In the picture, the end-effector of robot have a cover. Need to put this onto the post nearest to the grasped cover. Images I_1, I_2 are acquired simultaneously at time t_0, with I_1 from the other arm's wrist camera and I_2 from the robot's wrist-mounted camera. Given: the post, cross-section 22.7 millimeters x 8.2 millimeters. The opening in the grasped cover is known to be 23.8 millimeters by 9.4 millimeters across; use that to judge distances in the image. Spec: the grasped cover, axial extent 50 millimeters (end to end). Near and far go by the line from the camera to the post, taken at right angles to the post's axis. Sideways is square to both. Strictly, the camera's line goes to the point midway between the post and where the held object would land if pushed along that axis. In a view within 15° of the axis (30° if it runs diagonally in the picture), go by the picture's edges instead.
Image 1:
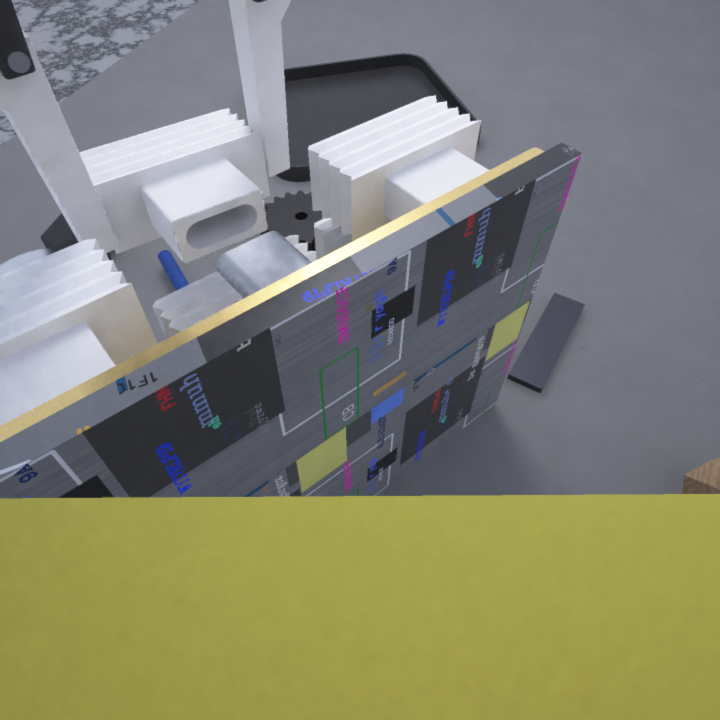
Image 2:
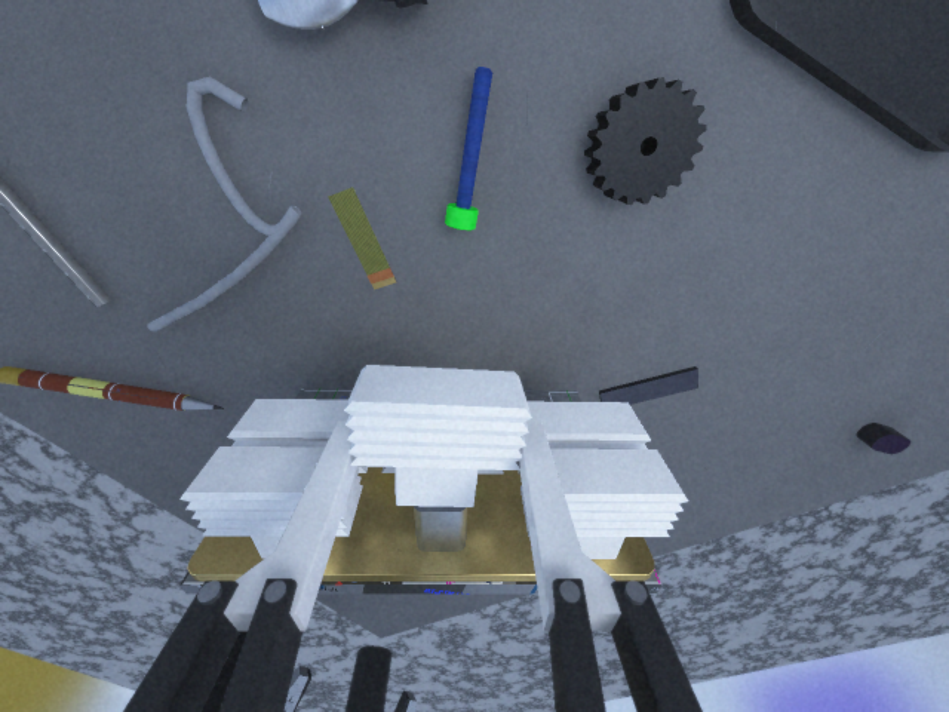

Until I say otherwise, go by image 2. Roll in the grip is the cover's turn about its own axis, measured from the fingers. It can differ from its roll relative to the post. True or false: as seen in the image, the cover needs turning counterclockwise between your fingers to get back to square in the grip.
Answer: False
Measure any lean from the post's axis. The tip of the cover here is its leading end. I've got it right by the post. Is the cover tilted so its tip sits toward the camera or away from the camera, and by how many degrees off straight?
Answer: Tip toward the camera, 3°
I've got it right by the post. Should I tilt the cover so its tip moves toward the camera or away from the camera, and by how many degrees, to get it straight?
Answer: Tip away from the camera, 3°
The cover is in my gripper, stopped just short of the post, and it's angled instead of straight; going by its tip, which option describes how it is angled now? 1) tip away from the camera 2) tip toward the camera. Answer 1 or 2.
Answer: 2
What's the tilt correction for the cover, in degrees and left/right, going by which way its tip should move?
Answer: 3° right
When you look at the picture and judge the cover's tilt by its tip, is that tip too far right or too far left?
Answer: The tip is too far left.
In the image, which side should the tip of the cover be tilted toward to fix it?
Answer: Right
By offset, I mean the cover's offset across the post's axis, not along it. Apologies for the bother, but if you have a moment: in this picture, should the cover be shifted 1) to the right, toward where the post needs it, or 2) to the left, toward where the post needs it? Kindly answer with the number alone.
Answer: 1
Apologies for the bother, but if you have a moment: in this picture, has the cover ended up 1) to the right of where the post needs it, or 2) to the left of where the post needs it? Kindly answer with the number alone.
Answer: 2
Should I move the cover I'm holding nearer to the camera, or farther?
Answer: I should move it farther.
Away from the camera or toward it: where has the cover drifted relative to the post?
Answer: Toward it
